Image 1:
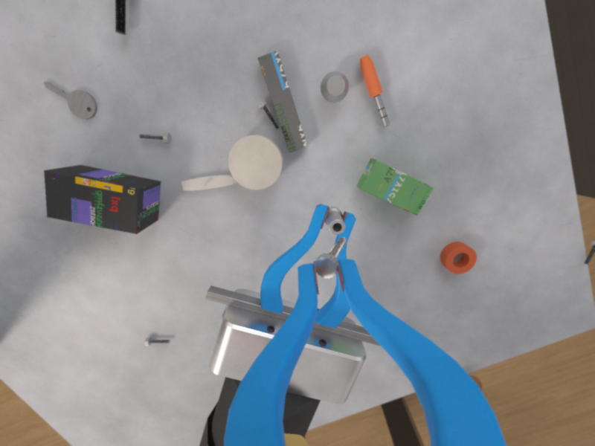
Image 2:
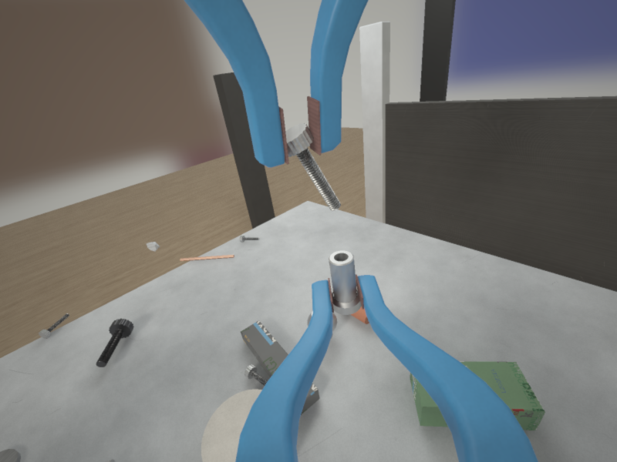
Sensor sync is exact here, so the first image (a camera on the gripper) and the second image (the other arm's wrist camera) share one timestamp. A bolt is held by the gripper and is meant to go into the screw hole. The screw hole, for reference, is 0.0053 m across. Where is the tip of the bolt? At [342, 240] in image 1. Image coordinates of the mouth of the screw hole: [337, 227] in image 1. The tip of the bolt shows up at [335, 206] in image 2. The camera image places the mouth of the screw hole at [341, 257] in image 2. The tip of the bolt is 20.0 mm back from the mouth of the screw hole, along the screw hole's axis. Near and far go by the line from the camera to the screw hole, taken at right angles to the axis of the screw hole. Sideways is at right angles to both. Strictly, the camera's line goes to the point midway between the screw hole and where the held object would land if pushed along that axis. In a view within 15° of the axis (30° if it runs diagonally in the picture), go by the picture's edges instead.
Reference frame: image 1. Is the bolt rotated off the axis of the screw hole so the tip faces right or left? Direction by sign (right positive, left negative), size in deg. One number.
23
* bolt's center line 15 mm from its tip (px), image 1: [334, 253]
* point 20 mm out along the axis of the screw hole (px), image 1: [342, 240]
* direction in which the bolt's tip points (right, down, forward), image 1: [0.40, -0.34, 0.85]
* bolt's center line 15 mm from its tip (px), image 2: [313, 171]
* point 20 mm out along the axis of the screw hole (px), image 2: [335, 207]
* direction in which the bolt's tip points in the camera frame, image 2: [0.48, 0.65, 0.58]
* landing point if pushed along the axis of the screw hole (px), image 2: [341, 257]
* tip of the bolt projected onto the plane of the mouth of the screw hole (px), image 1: [337, 227]

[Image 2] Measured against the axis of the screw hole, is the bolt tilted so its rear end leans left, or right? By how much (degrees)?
20 deg left
